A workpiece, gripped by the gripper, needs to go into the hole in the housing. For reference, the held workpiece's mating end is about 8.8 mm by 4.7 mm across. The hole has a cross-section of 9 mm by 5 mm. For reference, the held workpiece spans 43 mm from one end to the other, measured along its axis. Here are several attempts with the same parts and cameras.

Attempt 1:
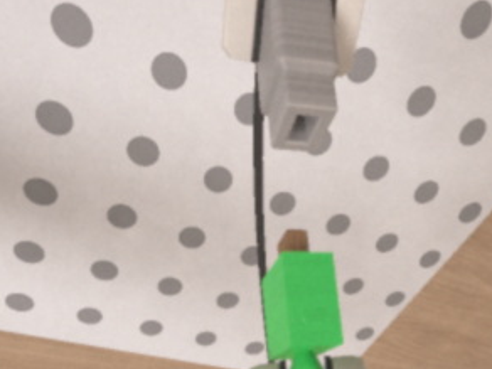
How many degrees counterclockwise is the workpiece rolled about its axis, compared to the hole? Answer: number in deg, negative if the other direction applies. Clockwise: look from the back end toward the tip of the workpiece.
0

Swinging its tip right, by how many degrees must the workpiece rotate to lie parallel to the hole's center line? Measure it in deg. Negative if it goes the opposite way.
0

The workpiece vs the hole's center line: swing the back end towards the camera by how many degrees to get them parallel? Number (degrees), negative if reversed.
2

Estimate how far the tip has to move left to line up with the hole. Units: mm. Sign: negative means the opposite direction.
-5.1

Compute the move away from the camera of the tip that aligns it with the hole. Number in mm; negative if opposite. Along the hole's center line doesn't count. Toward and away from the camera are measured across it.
-6.4
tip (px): (291, 236)
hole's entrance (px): (302, 130)
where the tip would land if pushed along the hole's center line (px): (282, 150)

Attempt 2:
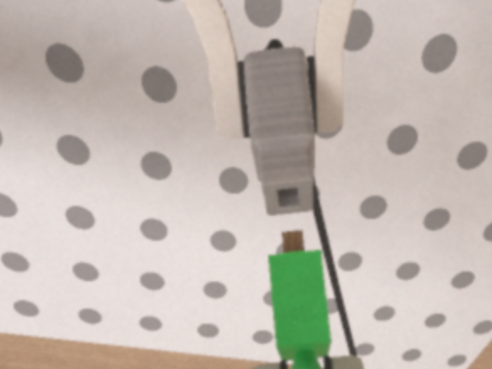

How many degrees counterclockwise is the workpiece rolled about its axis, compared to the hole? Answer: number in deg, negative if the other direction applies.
0

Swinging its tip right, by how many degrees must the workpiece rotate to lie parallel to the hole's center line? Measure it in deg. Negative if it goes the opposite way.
0

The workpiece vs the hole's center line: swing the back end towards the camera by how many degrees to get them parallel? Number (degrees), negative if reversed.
0

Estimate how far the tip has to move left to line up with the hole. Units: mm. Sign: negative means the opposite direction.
0.0

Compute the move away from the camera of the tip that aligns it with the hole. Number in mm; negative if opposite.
0.0
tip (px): (292, 238)
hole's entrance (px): (288, 199)
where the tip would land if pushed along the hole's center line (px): (288, 199)

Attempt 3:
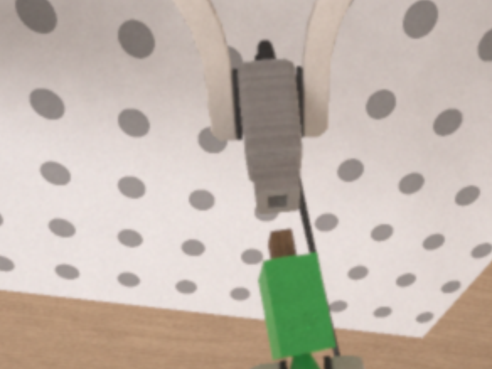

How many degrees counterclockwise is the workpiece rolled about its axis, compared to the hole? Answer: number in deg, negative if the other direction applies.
-6

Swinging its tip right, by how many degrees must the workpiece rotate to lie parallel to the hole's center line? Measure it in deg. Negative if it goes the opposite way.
5

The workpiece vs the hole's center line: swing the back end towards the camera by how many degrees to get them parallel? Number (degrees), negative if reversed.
1

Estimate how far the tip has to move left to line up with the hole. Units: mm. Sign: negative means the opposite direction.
-0.4

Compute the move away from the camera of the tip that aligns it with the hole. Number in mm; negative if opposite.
17.8
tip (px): (279, 235)
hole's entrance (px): (277, 203)
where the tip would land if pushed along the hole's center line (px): (273, 173)

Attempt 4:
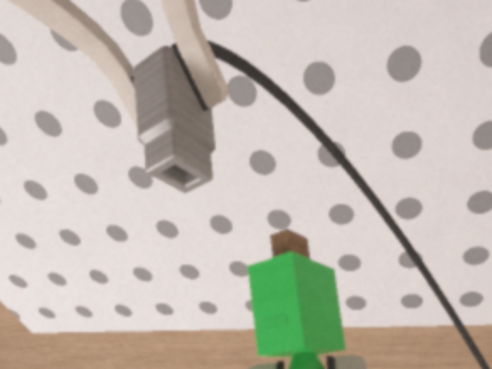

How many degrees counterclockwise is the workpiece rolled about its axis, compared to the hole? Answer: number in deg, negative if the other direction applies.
0

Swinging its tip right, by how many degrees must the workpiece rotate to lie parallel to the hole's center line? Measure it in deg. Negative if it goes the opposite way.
1

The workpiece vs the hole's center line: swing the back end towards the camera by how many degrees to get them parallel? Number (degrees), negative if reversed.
5

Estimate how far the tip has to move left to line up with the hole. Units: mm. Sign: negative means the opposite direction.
25.0

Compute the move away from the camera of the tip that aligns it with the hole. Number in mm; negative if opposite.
20.1
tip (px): (289, 236)
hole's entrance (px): (180, 176)
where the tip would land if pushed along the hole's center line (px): (274, 121)

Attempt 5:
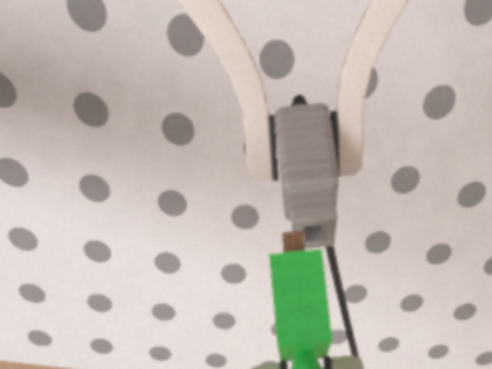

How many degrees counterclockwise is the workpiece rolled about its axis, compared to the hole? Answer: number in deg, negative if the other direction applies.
-1

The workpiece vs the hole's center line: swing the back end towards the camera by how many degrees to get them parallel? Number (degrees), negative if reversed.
3

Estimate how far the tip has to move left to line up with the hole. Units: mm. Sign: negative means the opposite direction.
-5.4

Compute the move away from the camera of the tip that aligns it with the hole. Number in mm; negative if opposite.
12.1
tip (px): (292, 239)
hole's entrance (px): (314, 235)
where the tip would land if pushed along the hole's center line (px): (289, 213)

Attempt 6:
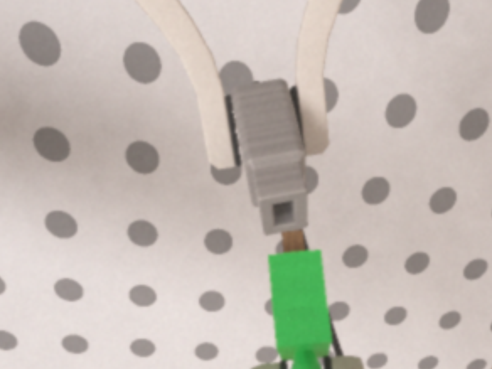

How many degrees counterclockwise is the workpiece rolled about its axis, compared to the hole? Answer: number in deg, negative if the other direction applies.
1

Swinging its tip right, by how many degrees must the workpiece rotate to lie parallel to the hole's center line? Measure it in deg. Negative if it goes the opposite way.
-6

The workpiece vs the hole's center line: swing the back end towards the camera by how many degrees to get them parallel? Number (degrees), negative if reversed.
8

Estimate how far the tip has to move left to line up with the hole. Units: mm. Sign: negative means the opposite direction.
0.6

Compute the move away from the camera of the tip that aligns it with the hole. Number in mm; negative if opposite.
1.9
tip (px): (292, 238)
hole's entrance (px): (284, 215)
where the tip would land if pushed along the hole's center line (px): (286, 209)

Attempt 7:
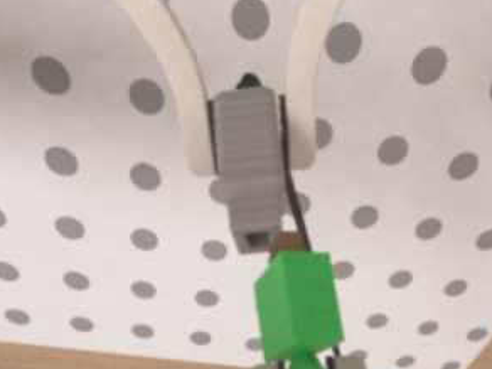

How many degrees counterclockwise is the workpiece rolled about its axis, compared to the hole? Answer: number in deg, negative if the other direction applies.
-24

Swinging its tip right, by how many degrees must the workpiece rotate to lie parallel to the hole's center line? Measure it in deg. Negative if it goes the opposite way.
3

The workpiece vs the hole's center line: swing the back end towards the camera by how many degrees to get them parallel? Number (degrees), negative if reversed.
0

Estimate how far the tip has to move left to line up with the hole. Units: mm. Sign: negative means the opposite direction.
5.8

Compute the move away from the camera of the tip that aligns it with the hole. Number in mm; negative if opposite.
0.8
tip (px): (284, 239)
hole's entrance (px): (259, 241)
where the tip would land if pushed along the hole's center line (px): (284, 237)

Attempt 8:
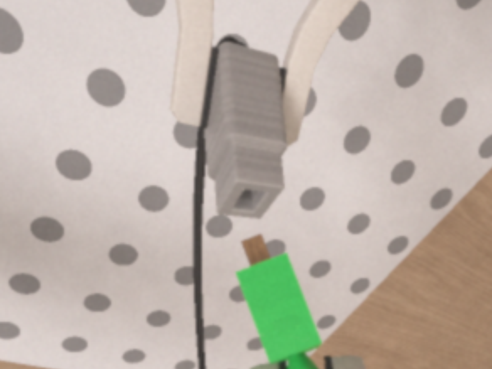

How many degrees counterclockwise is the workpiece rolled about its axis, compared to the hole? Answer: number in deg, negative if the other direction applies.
26

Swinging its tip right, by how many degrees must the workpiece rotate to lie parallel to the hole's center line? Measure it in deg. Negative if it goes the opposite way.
16

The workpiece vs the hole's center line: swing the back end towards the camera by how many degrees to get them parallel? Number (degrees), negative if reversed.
6

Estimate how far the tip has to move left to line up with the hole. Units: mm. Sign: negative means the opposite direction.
0.0

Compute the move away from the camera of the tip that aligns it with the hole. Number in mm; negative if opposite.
0.0
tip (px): (252, 242)
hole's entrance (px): (249, 201)
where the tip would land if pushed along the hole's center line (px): (249, 202)
